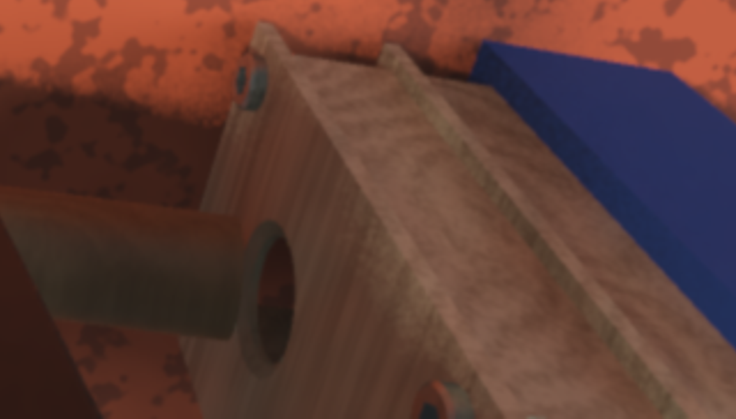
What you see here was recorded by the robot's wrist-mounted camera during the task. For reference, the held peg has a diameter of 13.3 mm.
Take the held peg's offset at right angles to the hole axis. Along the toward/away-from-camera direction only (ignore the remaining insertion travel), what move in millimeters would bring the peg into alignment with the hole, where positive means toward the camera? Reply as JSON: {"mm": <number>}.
{"mm": 2.1}
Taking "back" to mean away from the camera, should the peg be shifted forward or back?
forward
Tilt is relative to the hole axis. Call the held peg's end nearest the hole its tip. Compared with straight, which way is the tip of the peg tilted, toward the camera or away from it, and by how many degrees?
Toward the camera, 10°
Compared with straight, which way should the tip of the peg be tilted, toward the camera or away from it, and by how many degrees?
Away from the camera, 10°
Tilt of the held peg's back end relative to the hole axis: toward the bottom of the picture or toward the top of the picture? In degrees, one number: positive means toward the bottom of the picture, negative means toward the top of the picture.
0
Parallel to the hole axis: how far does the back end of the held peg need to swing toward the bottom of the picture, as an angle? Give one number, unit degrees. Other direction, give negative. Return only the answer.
0
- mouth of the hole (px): (264, 297)
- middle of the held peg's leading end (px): (230, 277)
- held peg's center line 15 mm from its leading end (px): (97, 260)
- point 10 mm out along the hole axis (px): (177, 287)
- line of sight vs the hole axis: 67°
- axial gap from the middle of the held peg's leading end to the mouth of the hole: 3.2 mm
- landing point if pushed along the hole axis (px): (257, 281)
